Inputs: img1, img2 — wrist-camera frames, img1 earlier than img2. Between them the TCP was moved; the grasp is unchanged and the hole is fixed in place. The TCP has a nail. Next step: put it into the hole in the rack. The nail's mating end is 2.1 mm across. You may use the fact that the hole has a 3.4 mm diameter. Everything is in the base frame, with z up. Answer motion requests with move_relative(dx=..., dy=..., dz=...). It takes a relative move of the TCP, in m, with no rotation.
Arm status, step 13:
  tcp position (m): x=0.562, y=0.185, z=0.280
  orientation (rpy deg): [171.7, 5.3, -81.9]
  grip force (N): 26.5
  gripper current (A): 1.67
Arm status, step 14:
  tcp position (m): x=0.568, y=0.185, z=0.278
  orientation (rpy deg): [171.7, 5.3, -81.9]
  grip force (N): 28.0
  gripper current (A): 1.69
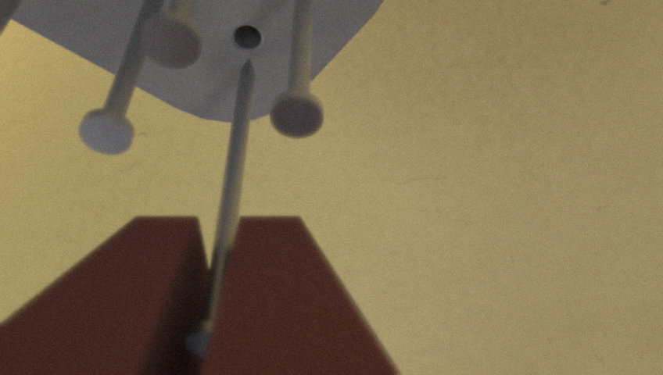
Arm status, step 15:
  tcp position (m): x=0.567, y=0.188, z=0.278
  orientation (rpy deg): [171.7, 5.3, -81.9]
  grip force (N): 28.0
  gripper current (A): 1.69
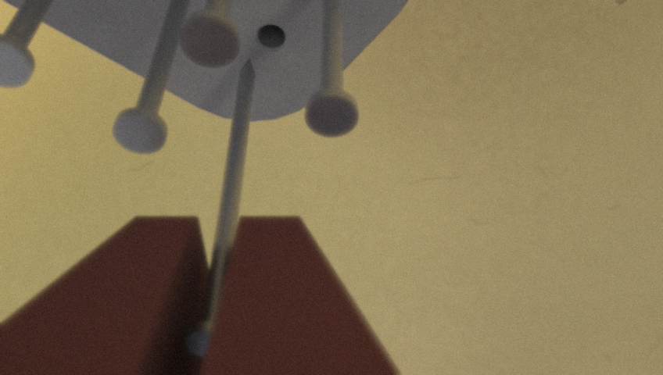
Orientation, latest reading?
[171.7, 5.3, -81.9]
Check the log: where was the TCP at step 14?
x=0.568, y=0.185, z=0.278
